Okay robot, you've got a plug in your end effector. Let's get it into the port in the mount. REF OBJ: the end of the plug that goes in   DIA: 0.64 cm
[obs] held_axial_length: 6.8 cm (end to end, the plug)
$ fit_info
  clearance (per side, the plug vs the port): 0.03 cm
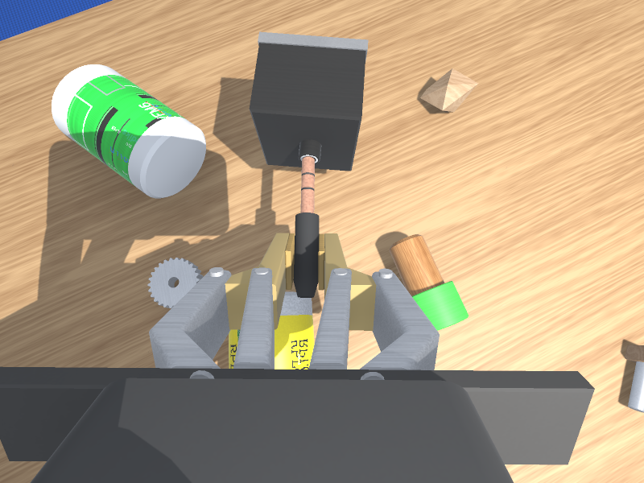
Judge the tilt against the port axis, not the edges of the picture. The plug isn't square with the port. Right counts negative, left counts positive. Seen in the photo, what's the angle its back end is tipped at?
-4.3°
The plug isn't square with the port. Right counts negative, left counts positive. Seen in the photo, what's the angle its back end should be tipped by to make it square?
4.3°
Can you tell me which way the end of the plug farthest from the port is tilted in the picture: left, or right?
Right
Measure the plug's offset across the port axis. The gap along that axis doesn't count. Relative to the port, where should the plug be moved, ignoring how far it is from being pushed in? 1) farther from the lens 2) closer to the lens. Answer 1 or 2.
1
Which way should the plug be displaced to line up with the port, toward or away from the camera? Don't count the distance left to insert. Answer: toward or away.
away
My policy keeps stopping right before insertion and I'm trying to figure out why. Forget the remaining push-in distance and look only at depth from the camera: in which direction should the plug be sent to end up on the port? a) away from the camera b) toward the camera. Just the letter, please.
a
